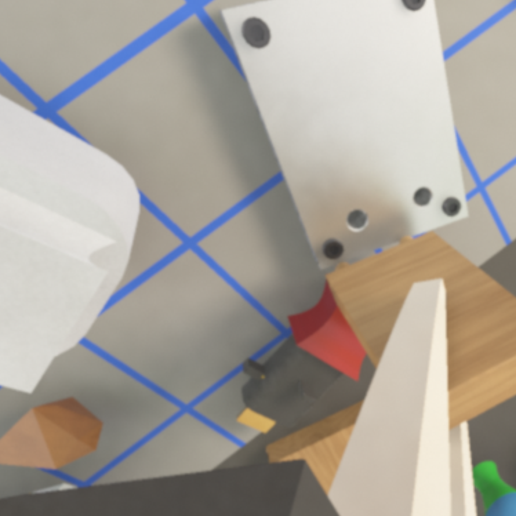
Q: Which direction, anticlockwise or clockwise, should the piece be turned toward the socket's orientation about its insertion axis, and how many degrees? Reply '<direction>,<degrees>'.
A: clockwise,1.6
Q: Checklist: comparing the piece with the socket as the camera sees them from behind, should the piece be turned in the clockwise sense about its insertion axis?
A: Yes
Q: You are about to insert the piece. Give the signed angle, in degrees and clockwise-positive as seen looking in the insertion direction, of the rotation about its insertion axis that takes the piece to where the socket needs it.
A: +1.6°
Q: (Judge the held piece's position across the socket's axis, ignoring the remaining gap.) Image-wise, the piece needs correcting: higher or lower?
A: Higher
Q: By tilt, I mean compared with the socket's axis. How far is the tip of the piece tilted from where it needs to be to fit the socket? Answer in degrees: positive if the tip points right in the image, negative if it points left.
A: -2.1°
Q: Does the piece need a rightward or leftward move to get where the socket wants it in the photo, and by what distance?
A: Rightward, 6.7 mm
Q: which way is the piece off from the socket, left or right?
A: left
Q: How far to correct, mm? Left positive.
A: -6.7 mm
